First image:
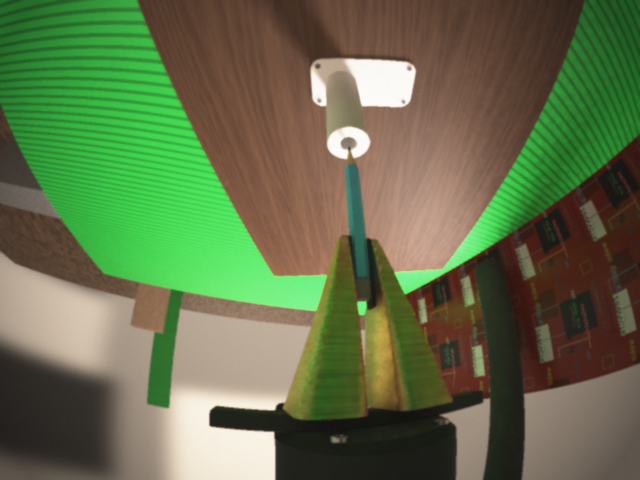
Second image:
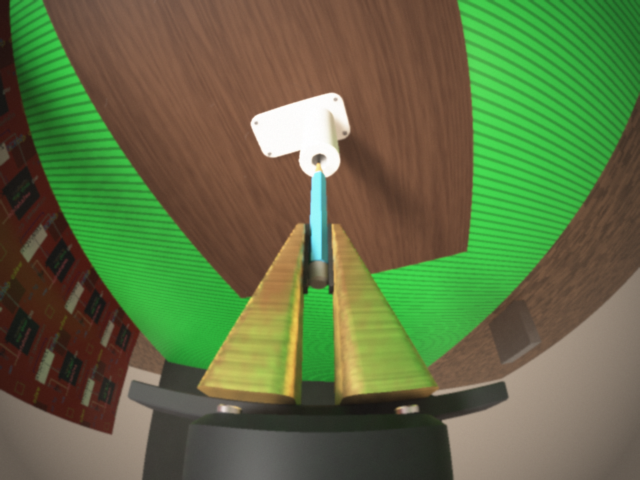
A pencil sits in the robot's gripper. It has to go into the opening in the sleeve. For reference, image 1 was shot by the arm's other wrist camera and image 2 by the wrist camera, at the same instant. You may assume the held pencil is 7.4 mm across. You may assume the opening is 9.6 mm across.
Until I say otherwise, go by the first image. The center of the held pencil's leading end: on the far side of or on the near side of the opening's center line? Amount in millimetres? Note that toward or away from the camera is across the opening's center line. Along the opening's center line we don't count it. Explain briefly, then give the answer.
The first image: leading end at (349, 146), opening at (348, 143)
The second image: leading end at (318, 161), opening at (319, 161)
Let g be the gap along the axis, d the offset away from the first image's camera, and s the offset to the right in the first image
s ≈ 0.2 mm
In the first image it looks 1.8 mm out along the axis: 0.65 g + 0.76 d = 1.8
In the second image it looks 0.1 mm out along the axis: 0.47 g - 0.81 d + 0.34 s = 0.1
Solving: g = 1.7 mm, d = 0.9 mm
So: 0.9 mm to the far side
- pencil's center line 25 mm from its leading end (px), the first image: (352, 178)
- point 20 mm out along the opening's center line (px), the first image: (351, 168)
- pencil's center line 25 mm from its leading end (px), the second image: (318, 184)
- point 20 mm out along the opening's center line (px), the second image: (319, 178)
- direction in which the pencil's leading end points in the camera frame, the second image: [0.00, -0.70, 0.71]
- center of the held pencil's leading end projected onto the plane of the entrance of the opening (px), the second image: (318, 160)
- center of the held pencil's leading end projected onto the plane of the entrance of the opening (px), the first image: (348, 144)
